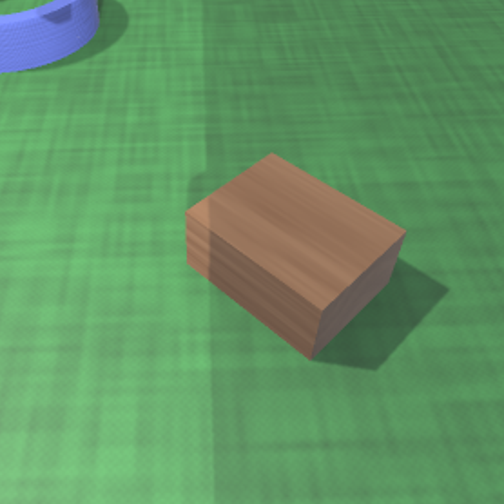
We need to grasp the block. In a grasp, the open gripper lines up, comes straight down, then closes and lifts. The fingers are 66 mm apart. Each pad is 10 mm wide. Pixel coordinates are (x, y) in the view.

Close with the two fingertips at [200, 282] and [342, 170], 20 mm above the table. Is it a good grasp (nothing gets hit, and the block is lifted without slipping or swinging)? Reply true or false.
true
